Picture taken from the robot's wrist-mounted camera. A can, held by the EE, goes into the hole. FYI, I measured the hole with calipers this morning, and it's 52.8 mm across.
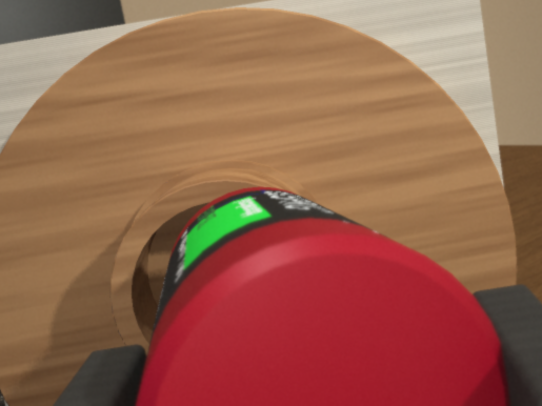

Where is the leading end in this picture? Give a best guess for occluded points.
(259, 276)
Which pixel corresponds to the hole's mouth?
(226, 292)
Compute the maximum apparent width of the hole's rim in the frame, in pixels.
188
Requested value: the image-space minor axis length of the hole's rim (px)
179
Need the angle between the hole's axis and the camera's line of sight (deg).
20.1
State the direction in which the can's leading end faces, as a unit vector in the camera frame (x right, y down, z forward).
[-0.19, -0.02, 0.98]
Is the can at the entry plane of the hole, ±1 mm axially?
no
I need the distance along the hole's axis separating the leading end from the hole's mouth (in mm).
13
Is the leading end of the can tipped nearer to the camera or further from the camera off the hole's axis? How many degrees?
7.0° further
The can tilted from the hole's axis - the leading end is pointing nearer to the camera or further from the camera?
further
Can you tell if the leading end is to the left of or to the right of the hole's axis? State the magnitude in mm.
8 mm right
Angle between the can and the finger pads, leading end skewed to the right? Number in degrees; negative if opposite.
-12.4
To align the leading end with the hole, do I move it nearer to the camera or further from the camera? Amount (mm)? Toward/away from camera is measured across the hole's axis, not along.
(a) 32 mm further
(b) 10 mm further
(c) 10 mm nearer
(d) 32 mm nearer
b
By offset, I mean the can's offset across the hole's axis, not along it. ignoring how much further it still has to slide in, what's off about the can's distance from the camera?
it's too close
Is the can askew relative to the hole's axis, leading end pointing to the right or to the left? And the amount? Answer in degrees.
6.3° left
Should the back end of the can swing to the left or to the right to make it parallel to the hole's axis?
left
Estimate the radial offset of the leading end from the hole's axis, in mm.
13
